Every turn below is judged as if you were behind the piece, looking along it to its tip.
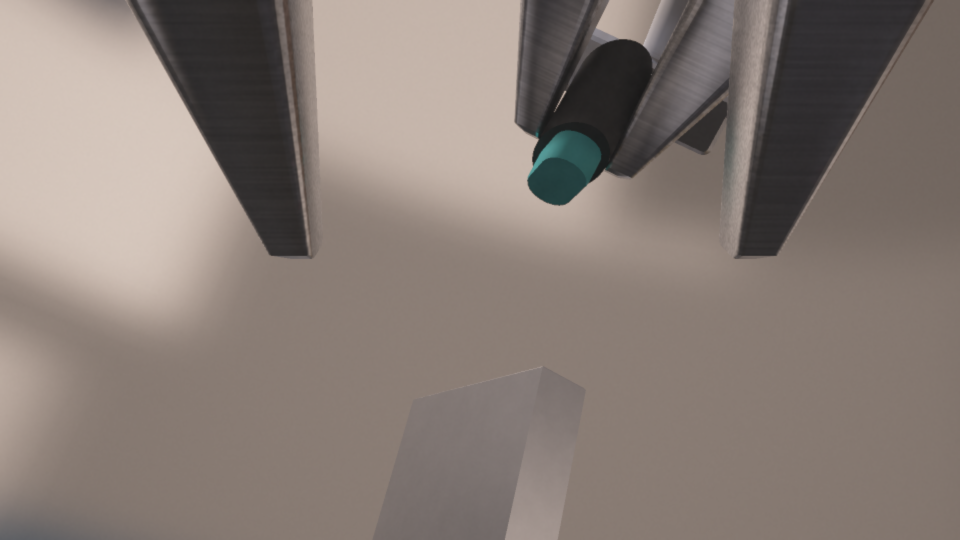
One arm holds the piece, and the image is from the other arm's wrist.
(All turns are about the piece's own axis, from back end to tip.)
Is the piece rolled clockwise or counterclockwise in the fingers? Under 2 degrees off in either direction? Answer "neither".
Counterclockwise
